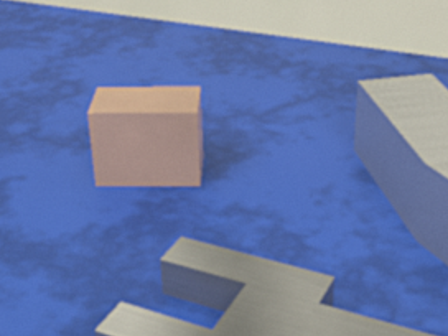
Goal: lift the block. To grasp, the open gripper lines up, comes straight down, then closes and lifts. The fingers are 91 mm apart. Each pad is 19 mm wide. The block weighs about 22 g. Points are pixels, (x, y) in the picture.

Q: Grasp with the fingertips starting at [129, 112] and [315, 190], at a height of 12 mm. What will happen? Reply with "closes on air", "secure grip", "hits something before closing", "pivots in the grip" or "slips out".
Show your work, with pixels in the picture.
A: Way in: clear.
The fingers overlap it by 18 mm from their tips.
They meet a corner or a slope.
That's too steep for friction to hold.
Answer: slips out
